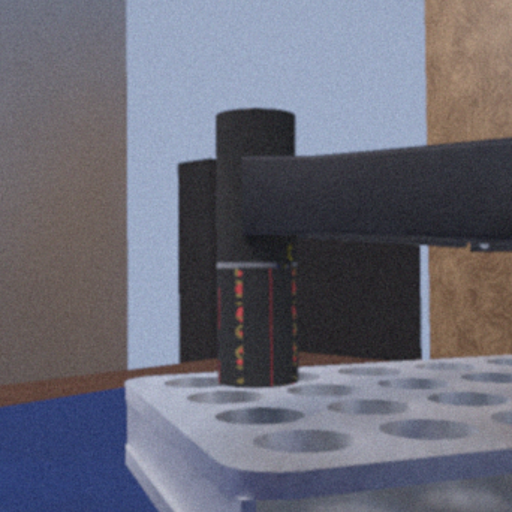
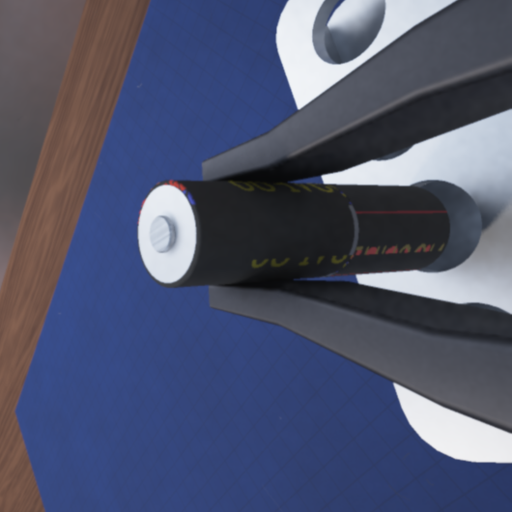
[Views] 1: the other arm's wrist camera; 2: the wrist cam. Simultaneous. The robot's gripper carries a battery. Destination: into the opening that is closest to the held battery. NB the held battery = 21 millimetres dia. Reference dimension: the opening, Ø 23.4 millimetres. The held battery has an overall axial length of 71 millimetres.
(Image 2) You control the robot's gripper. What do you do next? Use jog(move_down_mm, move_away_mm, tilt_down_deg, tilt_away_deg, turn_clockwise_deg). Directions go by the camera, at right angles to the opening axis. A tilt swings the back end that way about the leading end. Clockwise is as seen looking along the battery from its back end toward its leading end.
jog(-0.4, -0.3, 0, 0, 0)

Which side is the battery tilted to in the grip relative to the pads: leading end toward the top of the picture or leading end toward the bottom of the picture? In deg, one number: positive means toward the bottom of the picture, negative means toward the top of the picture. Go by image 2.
0

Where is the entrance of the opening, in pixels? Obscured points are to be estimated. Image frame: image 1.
(259, 415)

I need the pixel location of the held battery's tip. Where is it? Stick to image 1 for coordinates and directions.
(258, 382)

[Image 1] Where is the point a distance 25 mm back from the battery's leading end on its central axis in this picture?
(257, 286)

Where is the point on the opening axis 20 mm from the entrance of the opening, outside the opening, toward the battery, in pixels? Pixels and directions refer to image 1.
(259, 338)

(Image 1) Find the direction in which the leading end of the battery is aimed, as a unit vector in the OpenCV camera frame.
[0.01, 1.00, -0.03]

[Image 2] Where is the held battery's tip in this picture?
(404, 228)

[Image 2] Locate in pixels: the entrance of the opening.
(428, 226)

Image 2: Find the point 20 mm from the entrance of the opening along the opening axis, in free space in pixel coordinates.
(373, 227)

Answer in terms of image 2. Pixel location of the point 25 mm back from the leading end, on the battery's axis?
(331, 230)

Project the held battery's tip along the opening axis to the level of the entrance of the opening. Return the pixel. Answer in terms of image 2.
(427, 227)

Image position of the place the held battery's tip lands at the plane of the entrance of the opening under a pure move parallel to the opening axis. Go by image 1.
(258, 415)
